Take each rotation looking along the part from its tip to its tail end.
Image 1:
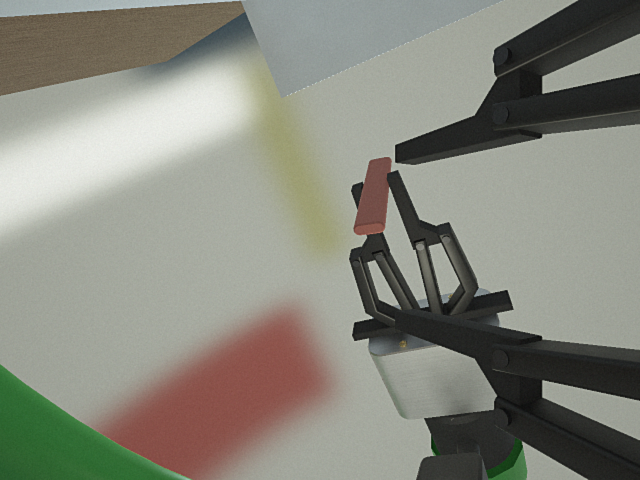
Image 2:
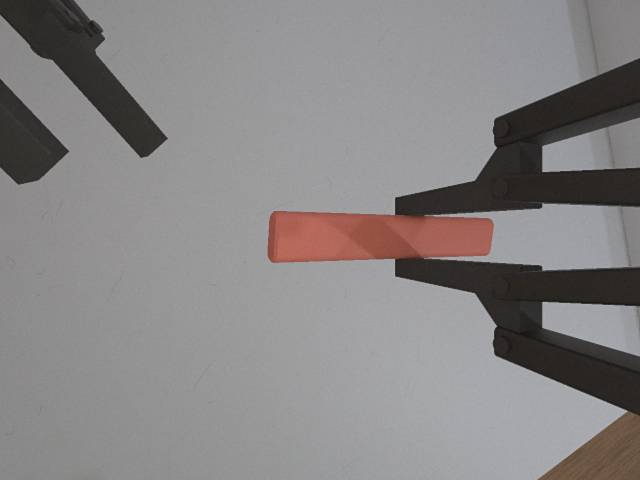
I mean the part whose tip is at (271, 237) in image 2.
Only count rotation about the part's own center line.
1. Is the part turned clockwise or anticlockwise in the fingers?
clockwise
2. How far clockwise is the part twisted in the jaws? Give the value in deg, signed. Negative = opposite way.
+9
